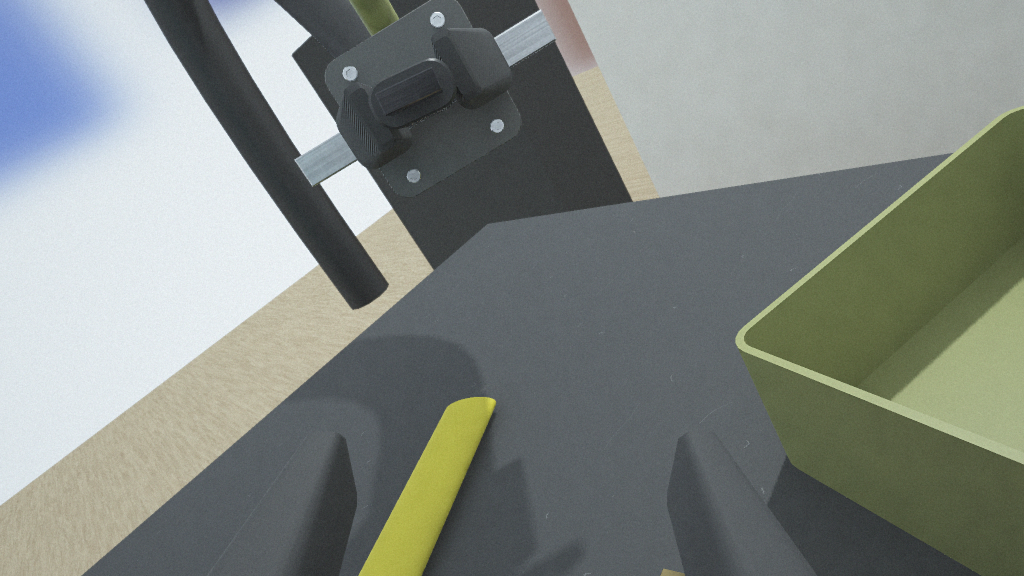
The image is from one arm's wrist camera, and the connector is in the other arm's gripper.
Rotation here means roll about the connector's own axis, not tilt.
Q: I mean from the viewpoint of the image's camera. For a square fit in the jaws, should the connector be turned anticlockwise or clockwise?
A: Anticlockwise
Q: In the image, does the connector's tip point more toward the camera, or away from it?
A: Toward
